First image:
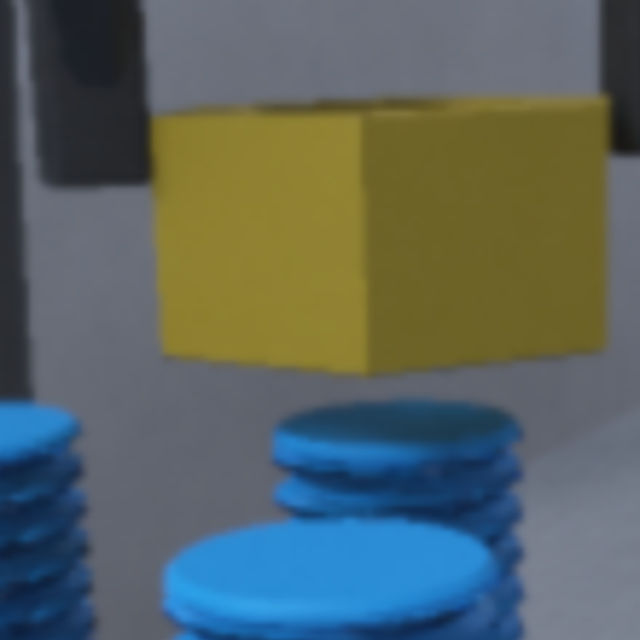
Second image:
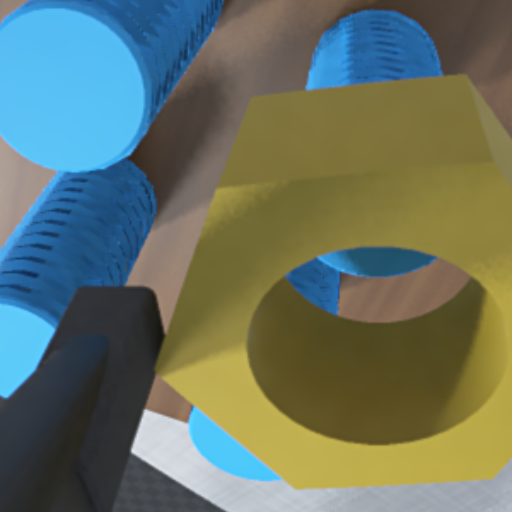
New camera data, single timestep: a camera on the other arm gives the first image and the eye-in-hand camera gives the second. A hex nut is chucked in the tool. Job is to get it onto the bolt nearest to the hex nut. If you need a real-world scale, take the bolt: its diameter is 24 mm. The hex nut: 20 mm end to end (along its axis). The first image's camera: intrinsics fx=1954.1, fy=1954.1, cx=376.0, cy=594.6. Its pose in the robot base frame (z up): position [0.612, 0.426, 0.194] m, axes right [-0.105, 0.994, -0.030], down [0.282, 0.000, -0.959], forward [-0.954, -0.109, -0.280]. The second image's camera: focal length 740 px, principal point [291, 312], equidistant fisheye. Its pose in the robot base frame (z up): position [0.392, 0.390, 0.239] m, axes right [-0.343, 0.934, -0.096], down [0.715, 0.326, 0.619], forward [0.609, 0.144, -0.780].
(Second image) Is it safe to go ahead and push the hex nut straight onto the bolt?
Yes. It's lined up and straight, so guide it straight on.
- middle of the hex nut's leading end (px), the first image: [394, 335]
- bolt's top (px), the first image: [396, 421]
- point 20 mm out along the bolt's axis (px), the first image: [390, 201]
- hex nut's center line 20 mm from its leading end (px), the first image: [388, 110]
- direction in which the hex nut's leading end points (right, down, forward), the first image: [0.03, 0.96, 0.28]
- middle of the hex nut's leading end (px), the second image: [378, 239]
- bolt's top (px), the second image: [377, 205]
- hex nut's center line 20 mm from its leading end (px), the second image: [377, 354]
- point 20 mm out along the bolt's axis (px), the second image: [377, 303]
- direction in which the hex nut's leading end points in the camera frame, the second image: [0.10, -0.62, 0.78]
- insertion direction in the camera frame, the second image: [0.10, -0.62, 0.78]
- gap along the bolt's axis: 8.0 mm
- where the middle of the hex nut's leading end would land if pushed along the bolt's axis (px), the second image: [378, 204]
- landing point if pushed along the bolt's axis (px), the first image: [397, 421]
